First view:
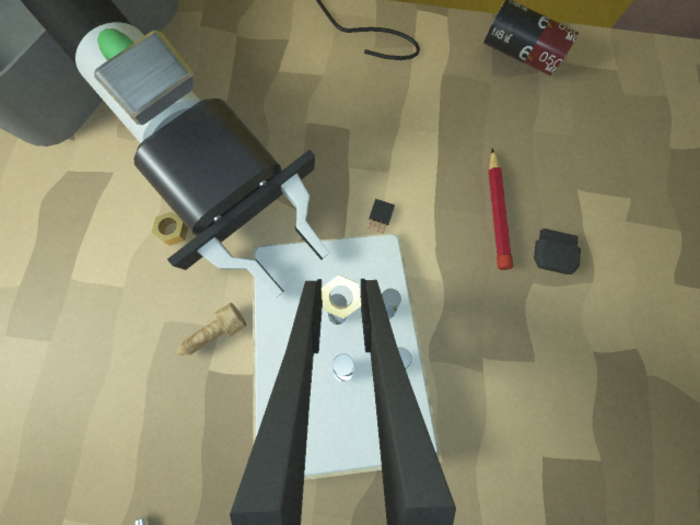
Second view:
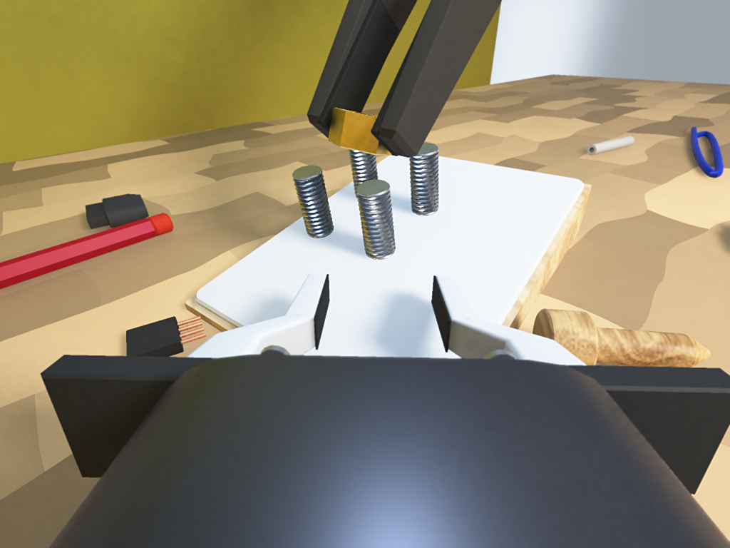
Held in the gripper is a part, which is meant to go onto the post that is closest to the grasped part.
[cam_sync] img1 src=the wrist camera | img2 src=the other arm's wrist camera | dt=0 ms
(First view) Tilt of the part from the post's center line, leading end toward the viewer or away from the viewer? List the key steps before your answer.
Leading end at [341, 295]
10 mm back along its center line: [341, 297]
If it were straight, that would be at [341, 288]
The difference has a component of 7.5 px toward the viewer
At about 1.86 px/mm, that's 7.5 / 1.86 = 4.0 mm
Its tail end leans asin(4.0 / 10) = 24° that way, so its leading end points away from the viewer
Answer: Away
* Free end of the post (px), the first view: [337, 303]
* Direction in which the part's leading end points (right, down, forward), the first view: [0.02, 0.00, 1.00]
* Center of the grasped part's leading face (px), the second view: [361, 148]
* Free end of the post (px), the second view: [372, 186]
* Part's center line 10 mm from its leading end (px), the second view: [367, 115]
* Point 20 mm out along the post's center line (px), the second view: [365, 127]
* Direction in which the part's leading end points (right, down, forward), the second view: [-0.20, 0.90, 0.39]
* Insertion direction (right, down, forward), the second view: [0.12, 0.76, 0.63]
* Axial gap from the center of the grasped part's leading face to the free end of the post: 12.9 mm
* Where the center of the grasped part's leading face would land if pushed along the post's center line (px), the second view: [366, 185]
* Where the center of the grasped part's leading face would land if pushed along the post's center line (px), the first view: [342, 302]
